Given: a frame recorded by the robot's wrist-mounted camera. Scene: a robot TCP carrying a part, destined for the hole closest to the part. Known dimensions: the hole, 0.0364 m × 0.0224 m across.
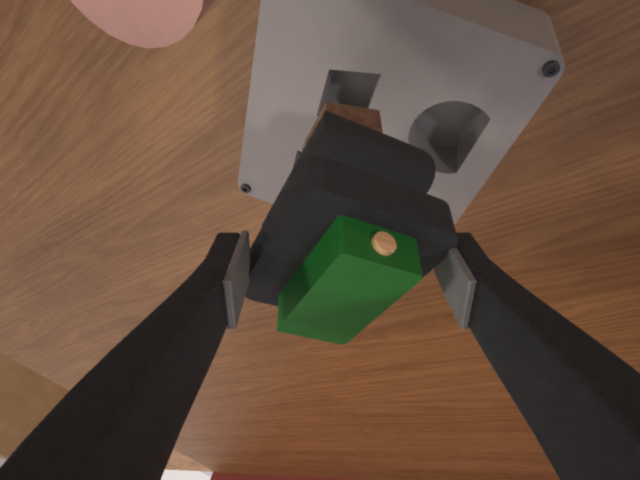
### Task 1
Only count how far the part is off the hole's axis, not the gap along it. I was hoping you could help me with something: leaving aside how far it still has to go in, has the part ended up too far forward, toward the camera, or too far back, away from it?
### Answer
forward

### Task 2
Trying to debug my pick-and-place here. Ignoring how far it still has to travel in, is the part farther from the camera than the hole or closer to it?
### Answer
Closer

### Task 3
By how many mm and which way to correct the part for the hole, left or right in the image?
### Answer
1 mm left

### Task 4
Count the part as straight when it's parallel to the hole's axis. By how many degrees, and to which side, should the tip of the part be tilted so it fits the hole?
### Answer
15° to the right

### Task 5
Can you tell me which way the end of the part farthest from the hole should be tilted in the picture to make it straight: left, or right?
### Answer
Left

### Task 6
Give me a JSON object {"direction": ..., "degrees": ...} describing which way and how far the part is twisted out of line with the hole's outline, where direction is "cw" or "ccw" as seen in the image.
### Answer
{"direction": "cw", "degrees": 12}
